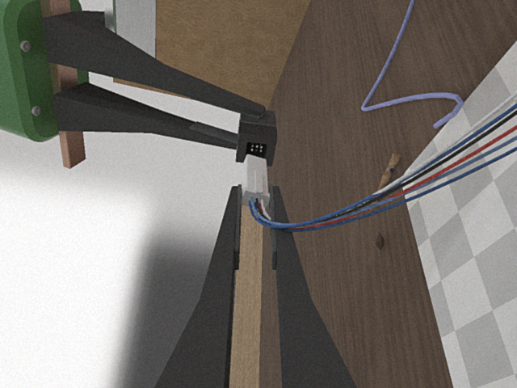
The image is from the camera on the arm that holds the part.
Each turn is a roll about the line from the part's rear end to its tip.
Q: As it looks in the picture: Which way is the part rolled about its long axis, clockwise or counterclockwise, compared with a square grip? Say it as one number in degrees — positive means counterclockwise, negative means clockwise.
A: -19.8

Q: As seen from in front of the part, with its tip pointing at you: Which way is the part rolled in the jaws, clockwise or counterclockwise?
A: counterclockwise

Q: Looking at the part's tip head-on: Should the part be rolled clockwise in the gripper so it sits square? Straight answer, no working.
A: yes
